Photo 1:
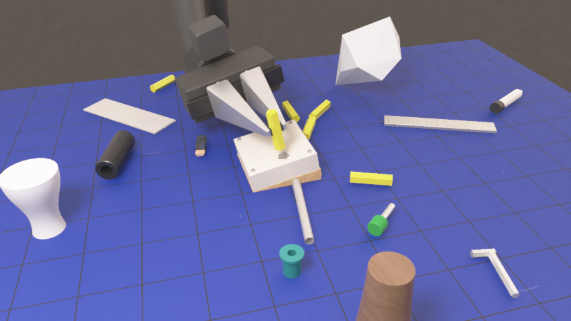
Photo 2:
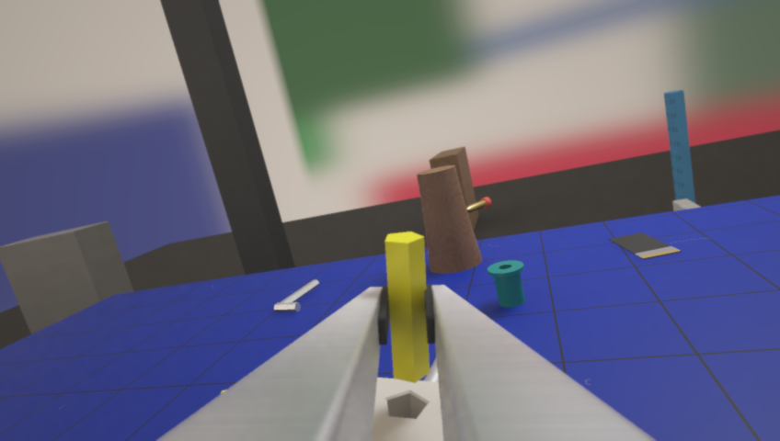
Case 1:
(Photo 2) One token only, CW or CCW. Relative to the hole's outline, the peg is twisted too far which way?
CW
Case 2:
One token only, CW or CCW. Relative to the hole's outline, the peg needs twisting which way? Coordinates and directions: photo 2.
CCW
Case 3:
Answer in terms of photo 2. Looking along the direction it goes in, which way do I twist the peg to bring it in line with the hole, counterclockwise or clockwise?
Twist it 12° counterclockwise.
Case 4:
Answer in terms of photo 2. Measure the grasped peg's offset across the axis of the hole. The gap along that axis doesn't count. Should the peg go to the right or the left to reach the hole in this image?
The left
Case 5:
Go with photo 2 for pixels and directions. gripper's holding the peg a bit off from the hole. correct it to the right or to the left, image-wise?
to the left
